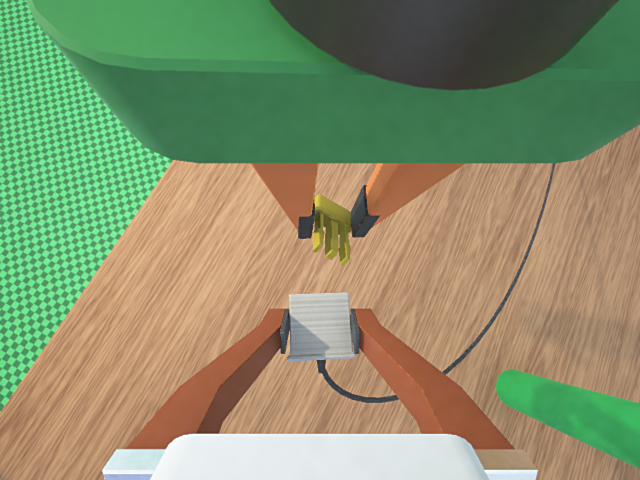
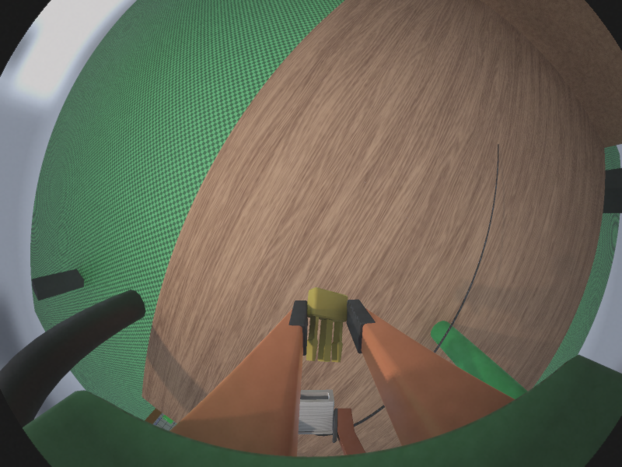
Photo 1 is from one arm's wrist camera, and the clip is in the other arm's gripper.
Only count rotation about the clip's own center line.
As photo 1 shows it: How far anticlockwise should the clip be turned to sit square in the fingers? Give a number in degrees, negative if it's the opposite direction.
+31.7
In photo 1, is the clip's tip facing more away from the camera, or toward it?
Toward
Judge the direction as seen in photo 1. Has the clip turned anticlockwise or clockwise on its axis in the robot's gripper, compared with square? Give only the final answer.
Clockwise
